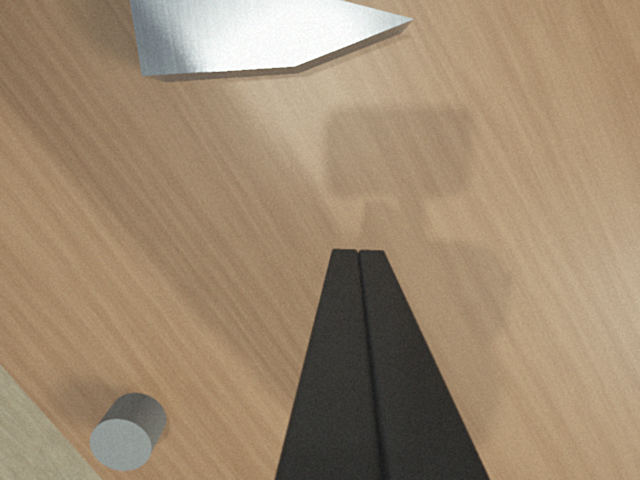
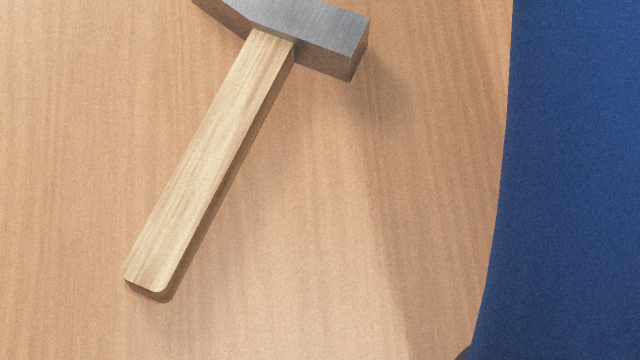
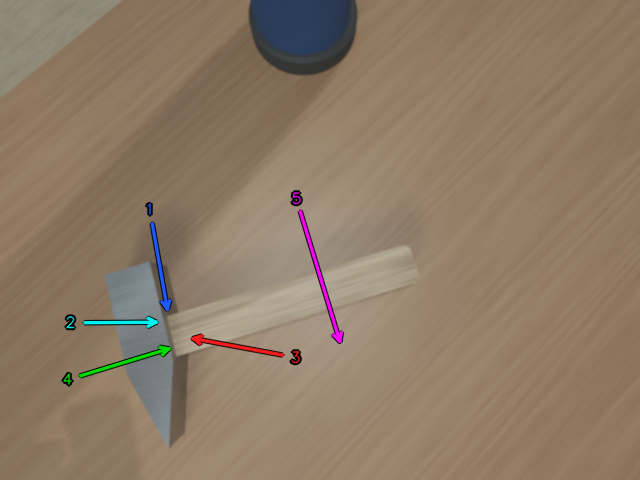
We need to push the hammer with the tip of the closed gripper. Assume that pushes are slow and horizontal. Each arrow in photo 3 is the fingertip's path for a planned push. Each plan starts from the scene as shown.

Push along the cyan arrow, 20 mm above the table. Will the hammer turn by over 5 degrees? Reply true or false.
true

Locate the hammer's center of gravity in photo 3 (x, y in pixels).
[166, 332]

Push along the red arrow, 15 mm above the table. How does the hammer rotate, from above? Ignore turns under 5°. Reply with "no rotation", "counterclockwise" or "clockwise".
counterclockwise

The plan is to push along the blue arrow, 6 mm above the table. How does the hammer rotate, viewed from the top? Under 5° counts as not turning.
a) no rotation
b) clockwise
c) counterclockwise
a
